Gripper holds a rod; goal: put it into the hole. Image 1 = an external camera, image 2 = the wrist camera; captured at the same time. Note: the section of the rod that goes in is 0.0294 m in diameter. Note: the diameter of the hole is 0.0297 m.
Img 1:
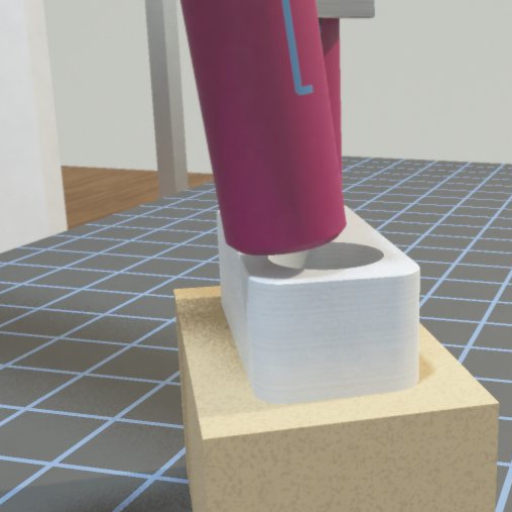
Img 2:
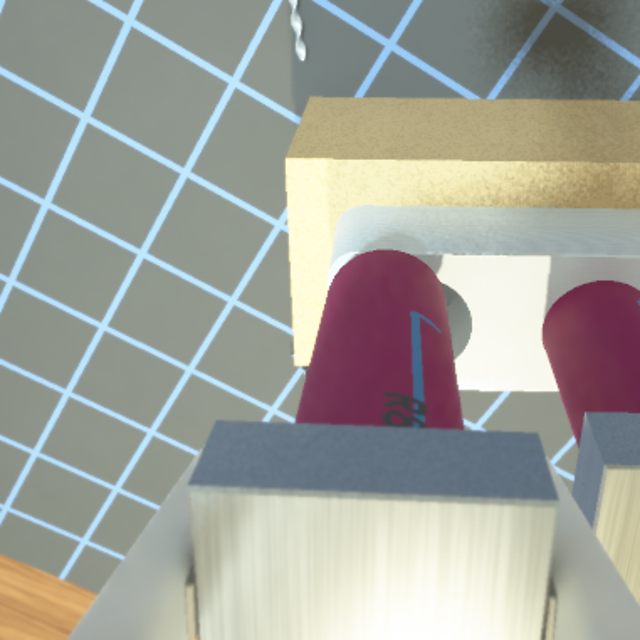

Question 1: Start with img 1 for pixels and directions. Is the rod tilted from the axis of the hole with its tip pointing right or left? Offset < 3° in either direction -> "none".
Right

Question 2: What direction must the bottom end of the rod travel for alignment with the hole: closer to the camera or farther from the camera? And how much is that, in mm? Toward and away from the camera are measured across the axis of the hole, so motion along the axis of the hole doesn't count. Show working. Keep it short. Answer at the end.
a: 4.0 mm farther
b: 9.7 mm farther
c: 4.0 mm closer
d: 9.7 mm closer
Img 1: tip at [287, 239], hole at [326, 255]
Img 2: tip at [385, 302], hole at [415, 327]
Let g be the gap along the axis, d the offset away from img 1's camera, and s the offset to the right in img 1
s ≈ -9.5 mm
In img 1 it looks 3.9 mm out along the axis: 0.97 g + 0.24 d = 3.9
In img 2 it looks -7.0 mm across the axis (right is positive): 0.97 d - 0.25 s = -7.0
Solving: g = 6.4 mm, d = -9.7 mm
=> b

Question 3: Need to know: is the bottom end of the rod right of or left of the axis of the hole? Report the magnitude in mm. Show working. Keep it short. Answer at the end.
Tip at [287, 239], hole at [326, 255]
Gap along the axis ≈ 6.5 mm
Pushed straight in, it lands at [288, 265]
Its miss has a component of 38.1 px left
Scale that way ≈ 4.02 px/mm
Offset = 38.1 / 4.02 = 9.5 mm
=> Left, 9.5 mm

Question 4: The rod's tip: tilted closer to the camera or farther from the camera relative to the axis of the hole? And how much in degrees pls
Farther, 2°

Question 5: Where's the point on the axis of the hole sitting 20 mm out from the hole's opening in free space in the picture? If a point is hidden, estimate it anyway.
[324, 177]

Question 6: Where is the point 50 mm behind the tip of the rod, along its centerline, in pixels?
[252, 26]

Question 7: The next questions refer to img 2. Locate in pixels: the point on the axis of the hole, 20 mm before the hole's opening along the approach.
[418, 372]

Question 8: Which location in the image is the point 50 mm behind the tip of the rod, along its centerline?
[380, 410]

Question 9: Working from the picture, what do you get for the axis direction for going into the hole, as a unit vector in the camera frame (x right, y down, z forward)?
[0.02, -0.43, 0.90]

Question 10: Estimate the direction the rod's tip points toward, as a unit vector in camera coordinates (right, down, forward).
[0.04, -0.31, 0.95]

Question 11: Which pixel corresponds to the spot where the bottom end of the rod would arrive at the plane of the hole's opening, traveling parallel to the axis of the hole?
[386, 289]
